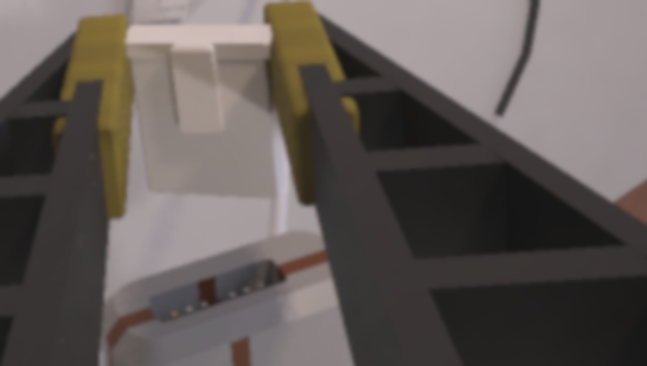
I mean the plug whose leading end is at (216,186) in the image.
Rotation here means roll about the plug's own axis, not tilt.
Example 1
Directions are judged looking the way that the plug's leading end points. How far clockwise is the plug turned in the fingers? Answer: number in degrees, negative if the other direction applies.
+15
